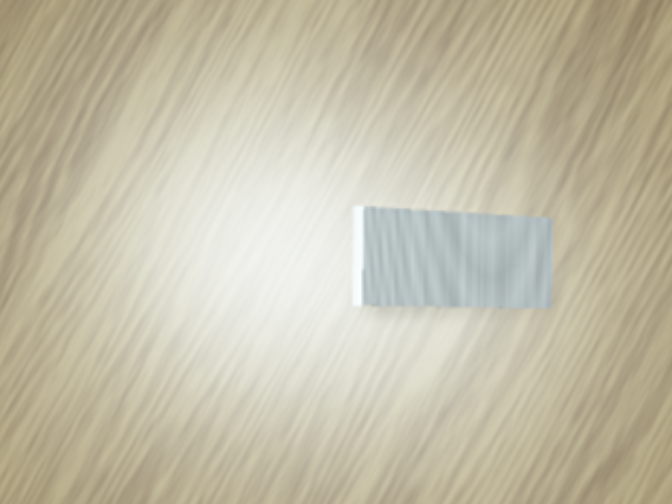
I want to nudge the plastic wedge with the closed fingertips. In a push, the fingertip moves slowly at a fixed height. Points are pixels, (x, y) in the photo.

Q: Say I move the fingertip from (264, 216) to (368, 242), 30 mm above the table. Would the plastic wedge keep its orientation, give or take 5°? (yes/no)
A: yes
